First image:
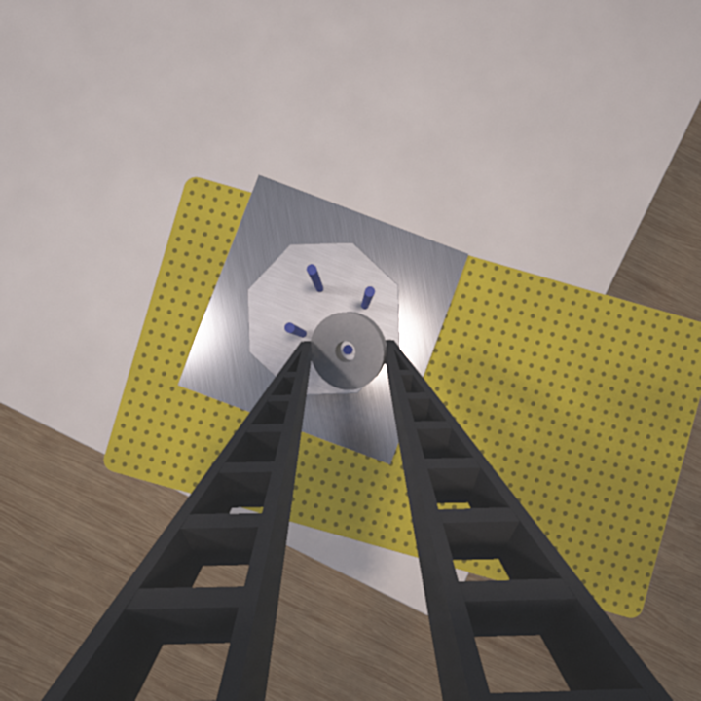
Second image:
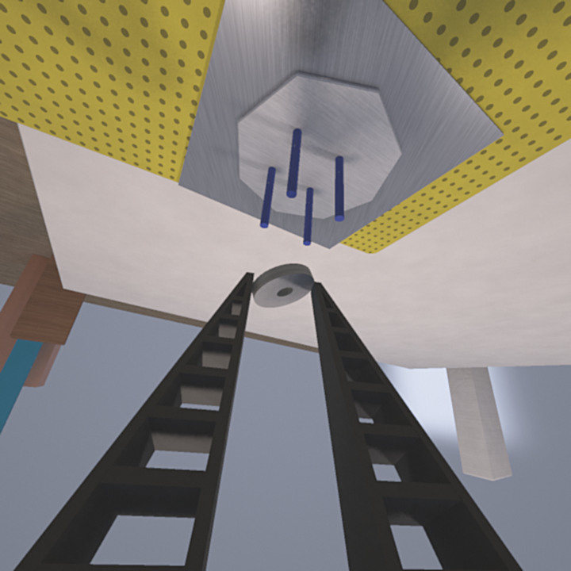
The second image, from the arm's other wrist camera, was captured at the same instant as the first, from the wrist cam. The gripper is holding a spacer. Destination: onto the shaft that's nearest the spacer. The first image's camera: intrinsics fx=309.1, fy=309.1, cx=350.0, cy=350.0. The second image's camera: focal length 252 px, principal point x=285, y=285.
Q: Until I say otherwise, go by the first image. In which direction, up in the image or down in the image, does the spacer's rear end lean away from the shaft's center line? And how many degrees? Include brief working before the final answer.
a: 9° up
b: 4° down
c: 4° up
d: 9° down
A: Leading end at x=350, y=349
10 mm back along its center line: x=342, y=353
If it were straight, that would be at x=350, y=349
The difference has a component of 3.8 px down in the image
At about 2.39 px/mm, that's 3.8 / 2.39 = 1.6 mm
Its rear end leans asin(1.6 / 10) = 9° that way, so its leading end points up in the image
=> d
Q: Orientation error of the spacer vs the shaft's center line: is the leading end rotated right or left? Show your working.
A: Leading end at x=350, y=349
10 mm back along its center line: x=342, y=353
If it were straight, that would be at x=350, y=349
The difference has a component of 8.5 px left
At about 2.39 px/mm, that's 8.5 / 2.39 = 3.6 mm
Its rear end leans asin(3.6 / 10) = 21° that way, so its leading end points right
=> right
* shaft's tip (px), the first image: x=348, y=349
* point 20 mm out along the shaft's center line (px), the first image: x=348, y=349
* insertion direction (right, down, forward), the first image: [-0.01, 0.01, 1.00]
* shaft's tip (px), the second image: x=291, y=194
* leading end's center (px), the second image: x=281, y=282
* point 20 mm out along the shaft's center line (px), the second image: x=289, y=219
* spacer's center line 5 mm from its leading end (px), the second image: x=284, y=289
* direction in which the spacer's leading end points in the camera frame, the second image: [-0.30, -0.83, 0.47]
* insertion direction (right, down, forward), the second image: [0.08, -0.91, 0.40]
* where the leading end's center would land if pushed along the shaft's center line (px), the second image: x=290, y=193
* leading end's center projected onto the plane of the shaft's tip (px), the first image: x=349, y=350
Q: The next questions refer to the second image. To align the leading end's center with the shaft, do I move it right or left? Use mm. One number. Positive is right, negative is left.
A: 0.9
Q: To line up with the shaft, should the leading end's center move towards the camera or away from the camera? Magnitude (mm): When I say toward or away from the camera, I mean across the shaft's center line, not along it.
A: away, 0.9 mm
